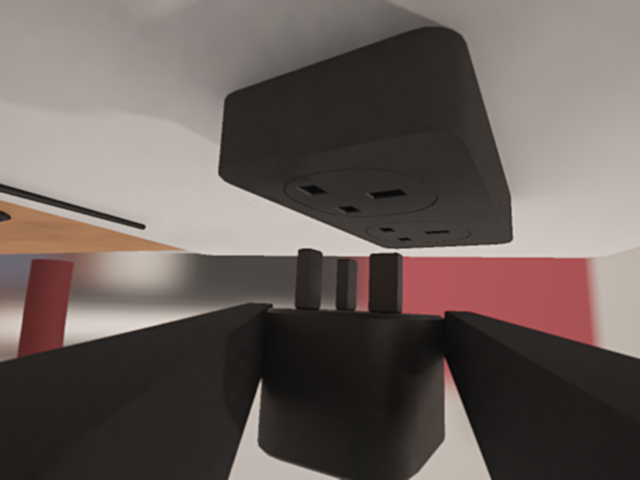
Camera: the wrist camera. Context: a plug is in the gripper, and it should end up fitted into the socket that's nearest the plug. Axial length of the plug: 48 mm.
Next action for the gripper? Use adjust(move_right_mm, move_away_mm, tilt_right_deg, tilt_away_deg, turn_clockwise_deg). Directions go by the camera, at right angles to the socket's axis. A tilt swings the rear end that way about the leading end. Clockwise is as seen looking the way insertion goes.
adjust(-0.1, -0.3, 0, 0, 0)
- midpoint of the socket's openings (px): (361, 197)
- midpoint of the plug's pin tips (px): (360, 254)
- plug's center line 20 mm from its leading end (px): (358, 327)
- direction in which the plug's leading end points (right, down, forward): [0.04, -0.98, 0.17]
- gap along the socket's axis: 16.3 mm
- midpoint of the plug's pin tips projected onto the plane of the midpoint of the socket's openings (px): (361, 197)
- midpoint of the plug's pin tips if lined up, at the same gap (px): (360, 254)
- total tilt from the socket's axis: 0°
